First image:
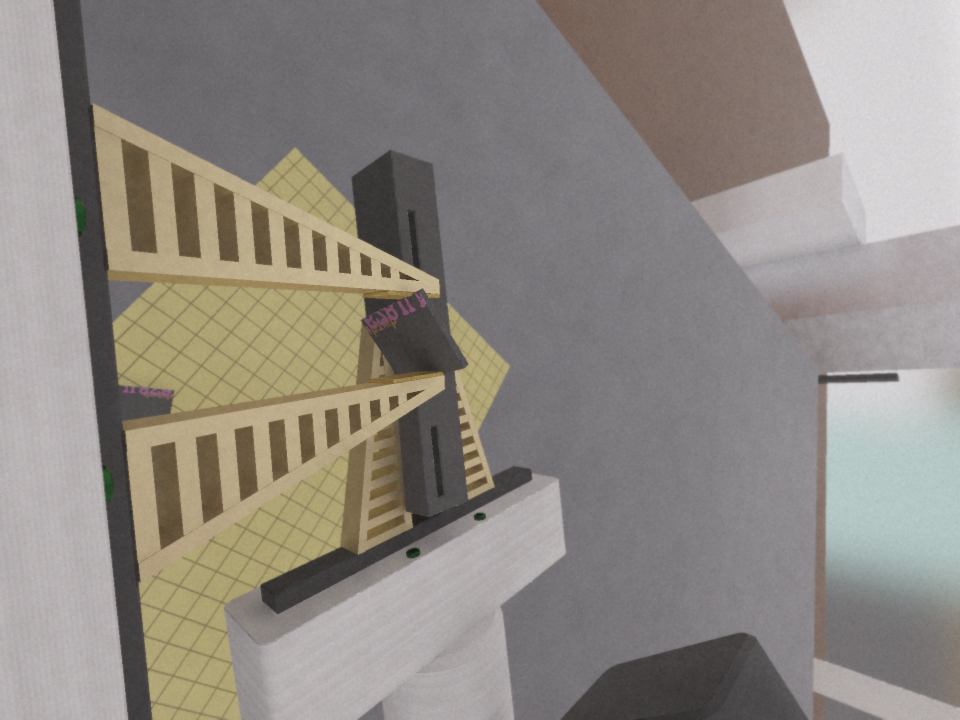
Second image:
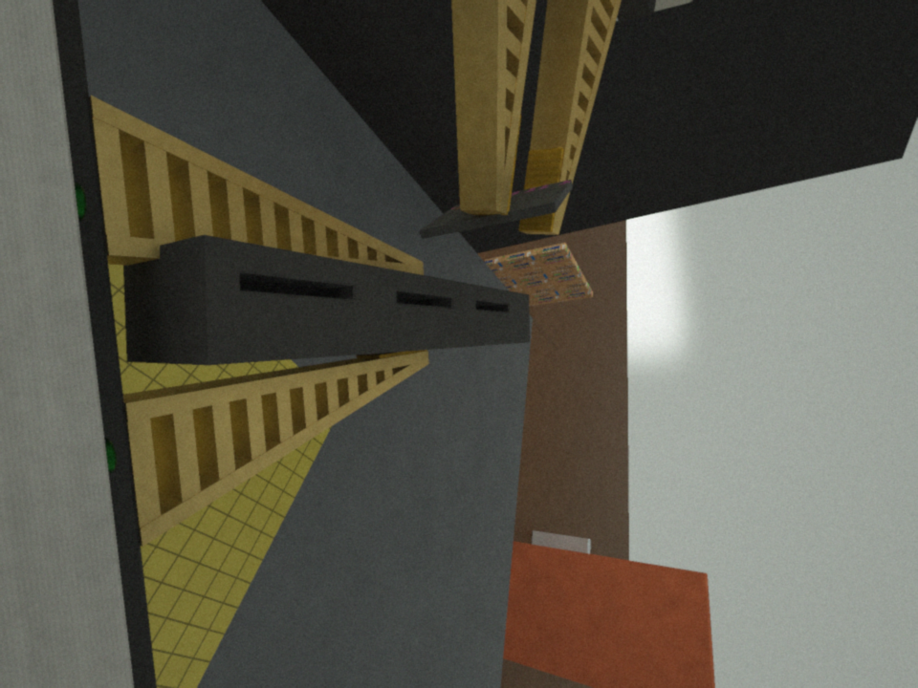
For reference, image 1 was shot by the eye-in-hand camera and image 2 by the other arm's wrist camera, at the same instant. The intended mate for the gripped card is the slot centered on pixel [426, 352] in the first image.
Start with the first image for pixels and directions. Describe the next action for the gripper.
Swing the gripped card's tail end 5° down in the image and 3° away from the camera, pivoting on its leading end. Turn it 28° clockwise, as seen from its tail end. Shift the gripped card 2.7 mm down in the image and 19.9 mm away from the camera. Then guide it straight in.
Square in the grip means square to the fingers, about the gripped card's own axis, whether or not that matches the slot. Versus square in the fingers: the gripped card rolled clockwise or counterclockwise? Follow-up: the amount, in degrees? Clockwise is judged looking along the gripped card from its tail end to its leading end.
counterclockwise, 28°
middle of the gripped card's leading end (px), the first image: (383, 351)
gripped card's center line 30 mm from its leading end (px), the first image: (440, 330)
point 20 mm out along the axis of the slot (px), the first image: (465, 346)
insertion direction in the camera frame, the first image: [-0.72, 0.09, 0.69]
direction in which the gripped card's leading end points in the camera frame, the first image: [-0.66, 0.17, 0.73]
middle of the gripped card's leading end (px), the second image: (439, 221)
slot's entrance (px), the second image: (427, 300)
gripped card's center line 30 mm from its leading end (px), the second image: (555, 196)
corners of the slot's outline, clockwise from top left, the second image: (397, 290), (452, 297), (453, 307), (397, 303)
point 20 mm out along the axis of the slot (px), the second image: (497, 295)
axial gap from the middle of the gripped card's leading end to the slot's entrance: 3.3 mm
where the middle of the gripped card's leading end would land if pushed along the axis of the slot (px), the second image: (428, 223)
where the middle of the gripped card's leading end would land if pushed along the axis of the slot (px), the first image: (377, 352)
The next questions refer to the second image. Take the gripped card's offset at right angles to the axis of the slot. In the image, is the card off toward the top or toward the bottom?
Top
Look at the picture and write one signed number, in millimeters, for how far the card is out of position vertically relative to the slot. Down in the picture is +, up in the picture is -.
-19.5 mm
